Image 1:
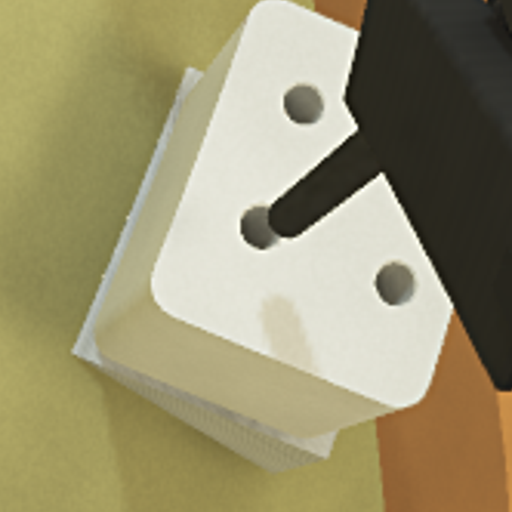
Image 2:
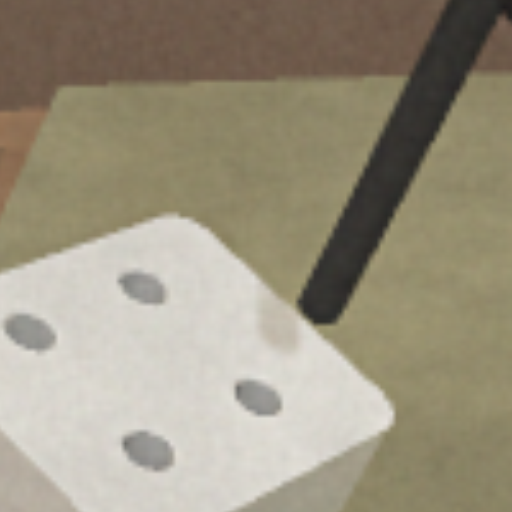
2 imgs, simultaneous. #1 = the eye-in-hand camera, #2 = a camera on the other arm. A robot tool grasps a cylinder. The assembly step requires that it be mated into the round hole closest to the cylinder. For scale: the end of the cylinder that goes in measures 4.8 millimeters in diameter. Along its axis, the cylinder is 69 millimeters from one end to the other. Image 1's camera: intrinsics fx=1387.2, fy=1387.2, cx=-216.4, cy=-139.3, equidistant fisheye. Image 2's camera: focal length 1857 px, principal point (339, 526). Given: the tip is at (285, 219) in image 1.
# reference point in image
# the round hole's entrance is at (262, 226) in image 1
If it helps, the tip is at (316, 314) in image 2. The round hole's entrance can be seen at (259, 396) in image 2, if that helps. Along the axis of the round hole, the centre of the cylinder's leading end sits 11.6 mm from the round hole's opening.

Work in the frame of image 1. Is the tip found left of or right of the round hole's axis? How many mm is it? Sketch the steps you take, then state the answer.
Tip at (285, 219), round hole at (262, 226)
Gap along the axis ≈ 11.6 mm
Pushed straight in, it lands at (253, 244)
Its miss has a component of 11.0 px left
Scale that way ≈ 7.85 px/mm
Offset = 11.0 / 7.85 = 1.4 mm
Final answer: 1.4 mm left

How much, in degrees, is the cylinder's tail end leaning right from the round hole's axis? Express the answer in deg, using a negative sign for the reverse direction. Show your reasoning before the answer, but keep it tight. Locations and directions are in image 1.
Tip at (285, 219)
20 mm back along its center line: (352, 165)
If it were straight, that would be at (352, 165)
The difference has a component of 0.0 px left
At about 9.19 px/mm, that's 0.0 / 9.19 = 0.0 mm
Its tail end leans asin(0.0 / 20) = 0° that way
Final answer: 0

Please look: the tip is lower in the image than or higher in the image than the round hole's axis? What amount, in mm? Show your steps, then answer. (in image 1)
Tip at (285, 219), round hole at (262, 226)
Gap along the axis ≈ 11.6 mm
Pushed straight in, it lands at (253, 244)
Its miss has a component of 17.4 px down in the image
Scale that way ≈ 8.15 px/mm
Offset = 17.4 / 8.15 = 2.1 mm
Final answer: 2.1 mm lower
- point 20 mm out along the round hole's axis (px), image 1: (321, 178)
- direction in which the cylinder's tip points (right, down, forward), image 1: [0.00, 0.49, 0.87]
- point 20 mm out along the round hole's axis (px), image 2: (329, 259)
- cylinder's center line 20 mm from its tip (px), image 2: (392, 166)
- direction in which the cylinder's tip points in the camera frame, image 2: [-0.38, 0.64, 0.67]
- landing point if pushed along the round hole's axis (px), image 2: (276, 390)
